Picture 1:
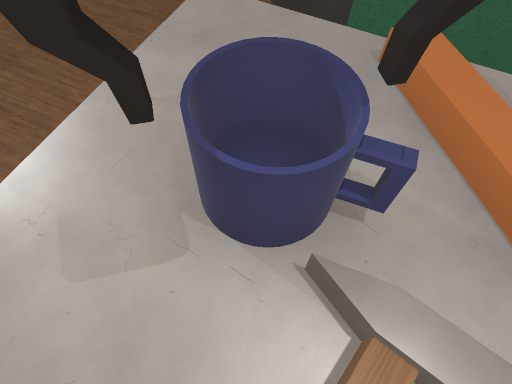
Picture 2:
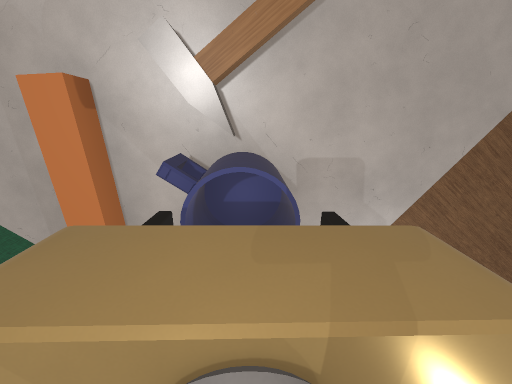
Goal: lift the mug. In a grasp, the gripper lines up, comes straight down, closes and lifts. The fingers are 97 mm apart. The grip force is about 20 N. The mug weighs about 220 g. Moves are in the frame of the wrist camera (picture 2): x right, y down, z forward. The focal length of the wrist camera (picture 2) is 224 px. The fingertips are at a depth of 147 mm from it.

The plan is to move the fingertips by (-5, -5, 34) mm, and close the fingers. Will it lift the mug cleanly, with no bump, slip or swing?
Yes

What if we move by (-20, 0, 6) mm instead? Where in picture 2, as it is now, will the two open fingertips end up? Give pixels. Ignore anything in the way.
(146, 218) and (288, 218)

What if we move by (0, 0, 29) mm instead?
(186, 214) and (310, 215)

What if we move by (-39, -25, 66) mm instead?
(157, 183) and (260, 184)

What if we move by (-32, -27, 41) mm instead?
(153, 180) and (269, 181)
